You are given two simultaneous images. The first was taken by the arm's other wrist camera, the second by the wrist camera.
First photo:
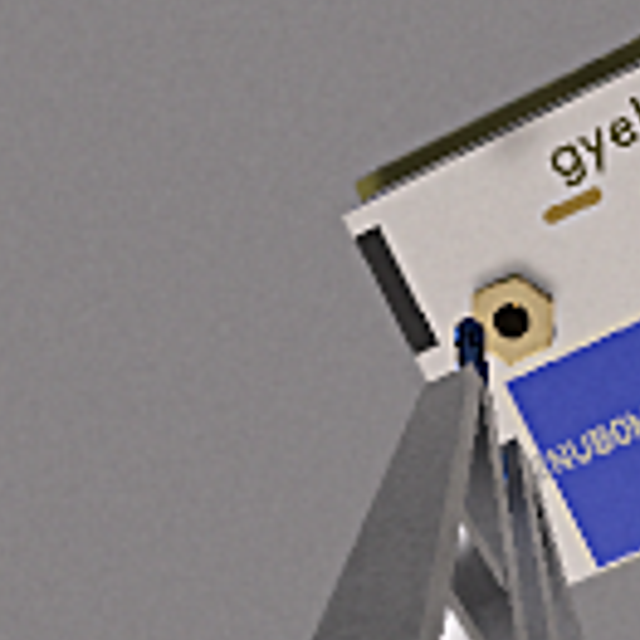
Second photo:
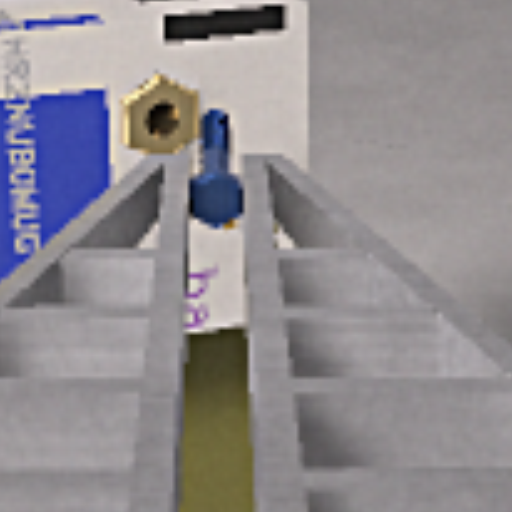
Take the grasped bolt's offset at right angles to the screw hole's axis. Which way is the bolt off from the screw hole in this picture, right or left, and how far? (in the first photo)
Left, 3 mm
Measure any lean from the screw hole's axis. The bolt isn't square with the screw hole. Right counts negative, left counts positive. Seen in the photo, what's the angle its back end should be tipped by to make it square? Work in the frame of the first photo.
9°
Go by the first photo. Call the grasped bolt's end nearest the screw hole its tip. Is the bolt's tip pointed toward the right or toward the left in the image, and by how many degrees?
Toward the left, 9°
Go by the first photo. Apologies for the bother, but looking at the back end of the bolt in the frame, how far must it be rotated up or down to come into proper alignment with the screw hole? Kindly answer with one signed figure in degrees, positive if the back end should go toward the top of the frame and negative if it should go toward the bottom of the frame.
+17°
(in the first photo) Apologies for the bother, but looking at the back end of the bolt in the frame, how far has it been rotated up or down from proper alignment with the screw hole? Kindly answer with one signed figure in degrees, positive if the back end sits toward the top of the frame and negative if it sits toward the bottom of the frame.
-17°
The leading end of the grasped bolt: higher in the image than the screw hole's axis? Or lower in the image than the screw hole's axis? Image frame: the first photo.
higher
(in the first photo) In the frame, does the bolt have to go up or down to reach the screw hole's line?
It has to go down in the frame.
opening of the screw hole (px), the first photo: (511, 321)
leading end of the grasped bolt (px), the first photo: (469, 330)
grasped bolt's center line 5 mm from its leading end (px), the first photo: (471, 357)
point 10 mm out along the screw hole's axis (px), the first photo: (501, 343)
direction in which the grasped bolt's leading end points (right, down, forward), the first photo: [0.00, -0.44, 0.90]
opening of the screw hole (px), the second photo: (162, 119)
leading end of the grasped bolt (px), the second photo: (215, 122)
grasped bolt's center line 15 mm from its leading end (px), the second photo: (215, 166)
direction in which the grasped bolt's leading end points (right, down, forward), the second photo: [0.01, -0.30, 0.95]
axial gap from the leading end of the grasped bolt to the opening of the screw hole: 10 mm
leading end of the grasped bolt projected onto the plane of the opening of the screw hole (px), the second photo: (183, 98)
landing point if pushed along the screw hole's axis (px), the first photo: (482, 308)
